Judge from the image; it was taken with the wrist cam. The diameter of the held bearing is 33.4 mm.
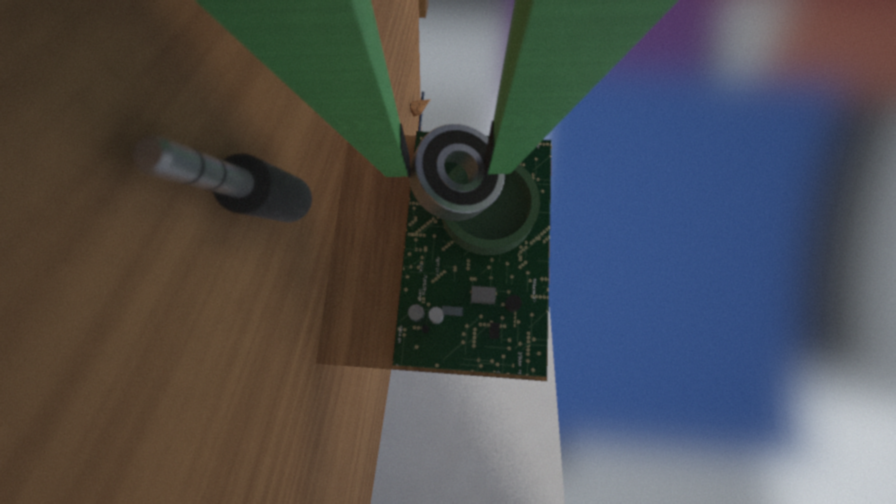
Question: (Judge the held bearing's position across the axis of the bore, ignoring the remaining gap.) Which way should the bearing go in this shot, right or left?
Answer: It should go right.

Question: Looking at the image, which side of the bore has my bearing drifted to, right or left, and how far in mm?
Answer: Left, 15.6 mm

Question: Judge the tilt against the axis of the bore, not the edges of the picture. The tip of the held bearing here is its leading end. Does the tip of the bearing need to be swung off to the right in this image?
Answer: Yes.

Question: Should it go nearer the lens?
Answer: Yes

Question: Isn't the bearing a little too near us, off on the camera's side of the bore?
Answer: No

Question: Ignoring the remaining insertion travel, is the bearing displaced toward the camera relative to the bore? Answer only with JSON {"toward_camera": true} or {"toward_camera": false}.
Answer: {"toward_camera": false}
